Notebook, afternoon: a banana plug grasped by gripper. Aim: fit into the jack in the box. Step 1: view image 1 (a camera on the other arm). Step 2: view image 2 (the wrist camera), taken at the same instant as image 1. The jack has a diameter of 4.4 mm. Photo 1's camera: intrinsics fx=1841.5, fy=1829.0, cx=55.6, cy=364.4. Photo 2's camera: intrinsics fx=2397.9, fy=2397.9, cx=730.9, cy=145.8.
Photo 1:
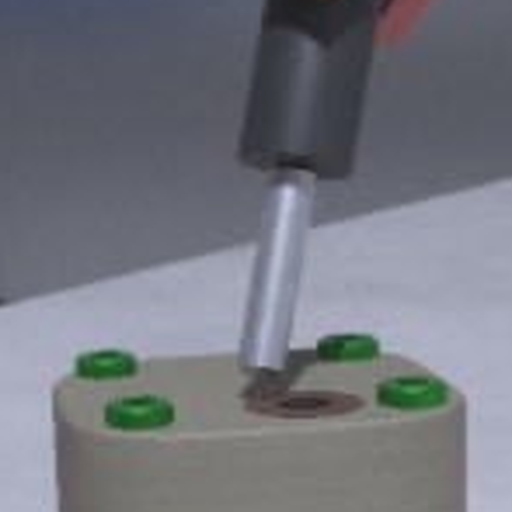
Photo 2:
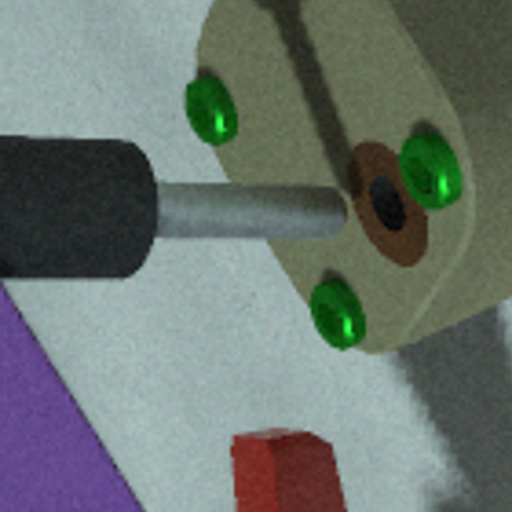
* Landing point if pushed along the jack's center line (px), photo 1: [260, 401]
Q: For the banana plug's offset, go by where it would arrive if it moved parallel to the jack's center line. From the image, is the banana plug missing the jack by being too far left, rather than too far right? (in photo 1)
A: Yes
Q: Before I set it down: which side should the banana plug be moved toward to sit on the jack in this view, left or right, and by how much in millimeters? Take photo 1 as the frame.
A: Right, 4 millimeters
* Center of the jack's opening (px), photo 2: [387, 203]
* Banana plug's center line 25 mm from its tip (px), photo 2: [29, 208]
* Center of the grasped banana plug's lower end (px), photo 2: [336, 212]
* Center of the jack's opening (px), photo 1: [304, 404]
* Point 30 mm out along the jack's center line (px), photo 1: [294, 37]
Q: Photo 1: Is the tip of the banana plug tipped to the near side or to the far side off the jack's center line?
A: Near side
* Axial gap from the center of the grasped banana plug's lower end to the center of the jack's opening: 2 mm
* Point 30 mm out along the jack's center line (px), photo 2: [20, 353]
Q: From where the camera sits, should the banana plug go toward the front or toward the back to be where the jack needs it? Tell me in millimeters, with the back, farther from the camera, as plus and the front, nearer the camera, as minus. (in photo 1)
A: -1 mm
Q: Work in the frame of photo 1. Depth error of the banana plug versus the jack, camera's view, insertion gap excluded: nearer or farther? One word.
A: farther
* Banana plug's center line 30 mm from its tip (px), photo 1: [317, 28]
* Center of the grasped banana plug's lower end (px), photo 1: [259, 375]
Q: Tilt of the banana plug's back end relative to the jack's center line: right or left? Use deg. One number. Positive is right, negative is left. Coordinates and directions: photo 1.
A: 11
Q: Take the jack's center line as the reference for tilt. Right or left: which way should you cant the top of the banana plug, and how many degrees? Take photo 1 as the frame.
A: Left, 11 degrees
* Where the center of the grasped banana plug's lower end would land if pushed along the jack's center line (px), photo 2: [360, 202]
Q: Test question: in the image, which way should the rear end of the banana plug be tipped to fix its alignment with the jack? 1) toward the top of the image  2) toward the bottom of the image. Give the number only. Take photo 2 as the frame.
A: 2
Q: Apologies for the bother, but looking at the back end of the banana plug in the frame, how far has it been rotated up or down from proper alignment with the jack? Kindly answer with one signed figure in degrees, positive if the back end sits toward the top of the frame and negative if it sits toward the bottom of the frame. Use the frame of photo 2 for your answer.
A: +19°
